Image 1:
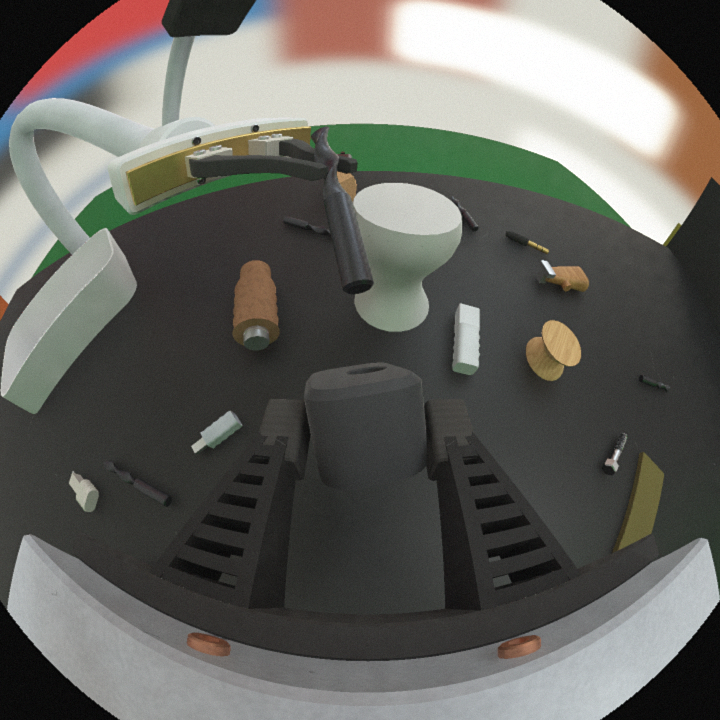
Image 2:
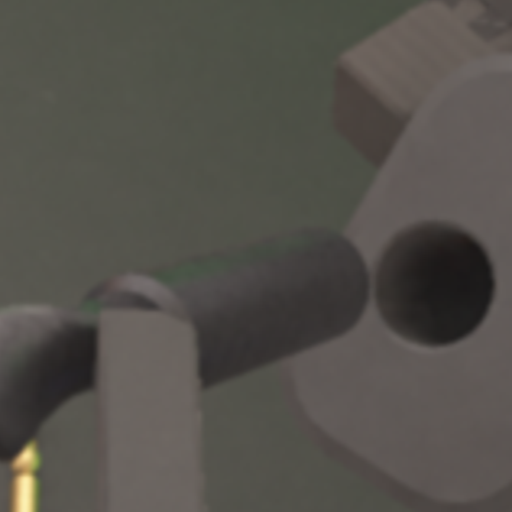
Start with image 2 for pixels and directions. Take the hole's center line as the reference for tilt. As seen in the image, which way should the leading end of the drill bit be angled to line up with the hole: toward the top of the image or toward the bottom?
bottom
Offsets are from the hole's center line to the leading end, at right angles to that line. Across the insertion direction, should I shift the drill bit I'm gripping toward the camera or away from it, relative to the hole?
I should shift it toward the camera.
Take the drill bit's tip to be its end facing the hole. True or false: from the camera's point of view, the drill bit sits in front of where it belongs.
False
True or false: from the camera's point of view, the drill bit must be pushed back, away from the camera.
False
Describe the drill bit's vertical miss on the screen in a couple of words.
Too far down
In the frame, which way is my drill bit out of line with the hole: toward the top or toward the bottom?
bottom
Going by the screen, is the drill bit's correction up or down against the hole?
The correction is up on the screen.
